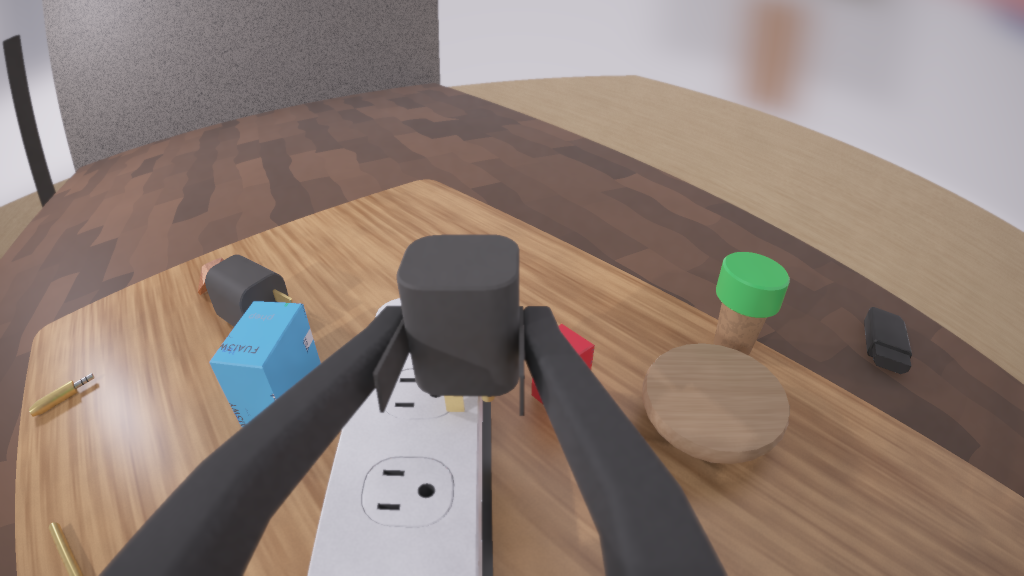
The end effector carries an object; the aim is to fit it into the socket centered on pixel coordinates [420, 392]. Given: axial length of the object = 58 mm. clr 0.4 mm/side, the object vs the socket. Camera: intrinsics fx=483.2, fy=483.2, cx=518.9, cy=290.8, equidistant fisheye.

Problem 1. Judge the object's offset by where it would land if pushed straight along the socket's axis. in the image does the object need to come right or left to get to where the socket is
left

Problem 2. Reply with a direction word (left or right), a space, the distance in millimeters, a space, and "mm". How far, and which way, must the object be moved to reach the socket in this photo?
left 18.1 mm

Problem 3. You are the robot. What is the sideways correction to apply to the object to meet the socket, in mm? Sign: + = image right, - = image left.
-18.1 mm

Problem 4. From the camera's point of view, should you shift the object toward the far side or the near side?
The far side
